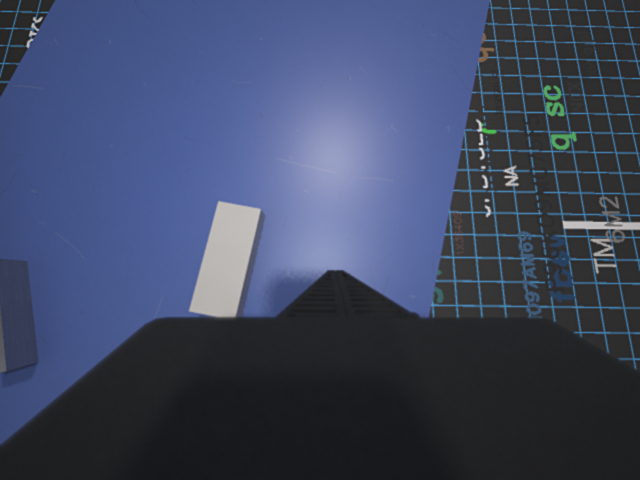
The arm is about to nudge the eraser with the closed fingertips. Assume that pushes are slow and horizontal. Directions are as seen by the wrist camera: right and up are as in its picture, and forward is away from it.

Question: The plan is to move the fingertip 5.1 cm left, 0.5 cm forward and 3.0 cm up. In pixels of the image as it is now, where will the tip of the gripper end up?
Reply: [242, 223]

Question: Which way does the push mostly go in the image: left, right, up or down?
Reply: left

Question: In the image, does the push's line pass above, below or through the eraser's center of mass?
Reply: Above it

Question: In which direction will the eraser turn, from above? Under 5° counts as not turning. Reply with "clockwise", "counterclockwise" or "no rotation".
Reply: counterclockwise
